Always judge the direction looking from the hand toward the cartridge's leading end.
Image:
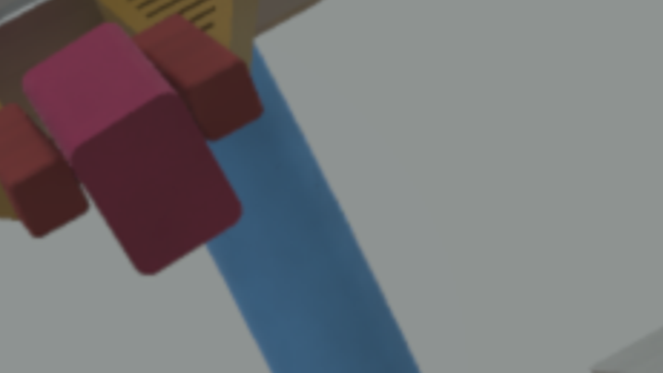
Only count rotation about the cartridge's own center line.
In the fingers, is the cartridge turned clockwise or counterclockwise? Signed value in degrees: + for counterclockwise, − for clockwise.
-6.0
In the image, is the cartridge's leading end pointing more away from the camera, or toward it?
Toward
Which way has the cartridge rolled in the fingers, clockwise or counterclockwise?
Clockwise
